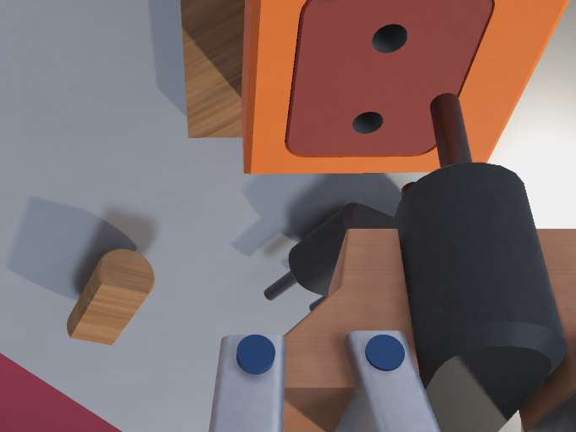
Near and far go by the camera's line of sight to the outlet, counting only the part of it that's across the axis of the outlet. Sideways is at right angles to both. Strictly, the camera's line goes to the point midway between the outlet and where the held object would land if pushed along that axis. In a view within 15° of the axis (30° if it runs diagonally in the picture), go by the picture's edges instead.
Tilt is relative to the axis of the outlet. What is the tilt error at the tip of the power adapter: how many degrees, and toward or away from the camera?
5° away from the camera
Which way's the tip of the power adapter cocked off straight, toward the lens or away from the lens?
Away
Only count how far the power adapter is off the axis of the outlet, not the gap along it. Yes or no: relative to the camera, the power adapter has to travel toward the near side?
Yes
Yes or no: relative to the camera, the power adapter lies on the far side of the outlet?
Yes
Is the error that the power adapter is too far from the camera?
Yes
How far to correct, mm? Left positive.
6 mm
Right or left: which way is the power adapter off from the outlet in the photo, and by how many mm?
Right, 6 mm
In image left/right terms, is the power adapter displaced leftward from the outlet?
No
